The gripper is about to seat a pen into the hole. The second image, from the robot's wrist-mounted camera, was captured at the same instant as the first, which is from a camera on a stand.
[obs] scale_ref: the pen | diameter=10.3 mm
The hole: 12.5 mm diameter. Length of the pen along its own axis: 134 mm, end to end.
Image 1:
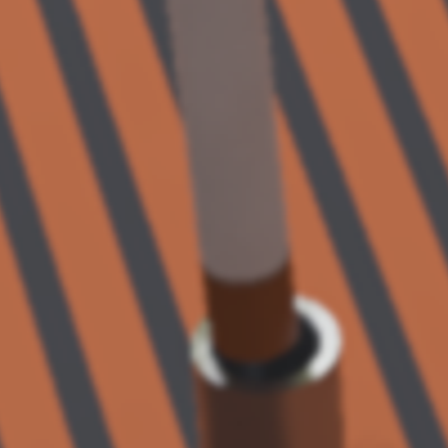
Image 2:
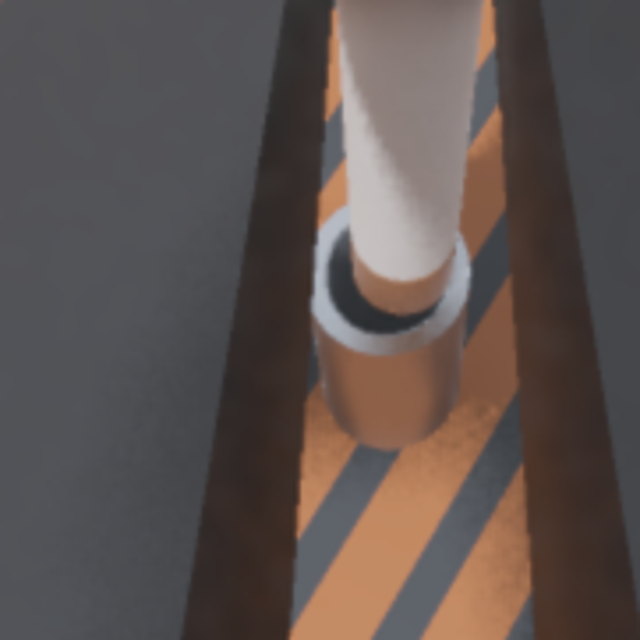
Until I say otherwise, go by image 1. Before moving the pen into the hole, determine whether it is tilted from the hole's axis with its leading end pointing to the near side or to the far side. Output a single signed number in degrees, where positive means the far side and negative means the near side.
-1.0
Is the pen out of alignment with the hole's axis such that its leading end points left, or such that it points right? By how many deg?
right, 1.8°
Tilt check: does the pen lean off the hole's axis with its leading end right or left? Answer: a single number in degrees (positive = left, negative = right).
-1.8
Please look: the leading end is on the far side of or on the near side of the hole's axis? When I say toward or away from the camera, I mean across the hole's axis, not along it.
near side
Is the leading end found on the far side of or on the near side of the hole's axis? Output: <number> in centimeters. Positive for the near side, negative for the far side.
0.11
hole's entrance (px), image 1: (265, 342)
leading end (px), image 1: (254, 337)
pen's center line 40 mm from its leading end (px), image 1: (223, 68)
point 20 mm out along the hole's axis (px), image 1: (256, 213)
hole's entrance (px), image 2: (387, 272)
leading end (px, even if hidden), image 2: (403, 265)
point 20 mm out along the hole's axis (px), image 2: (385, 205)
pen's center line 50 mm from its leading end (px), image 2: (408, 84)
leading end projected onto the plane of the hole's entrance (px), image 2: (403, 272)
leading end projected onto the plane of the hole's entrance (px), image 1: (255, 350)
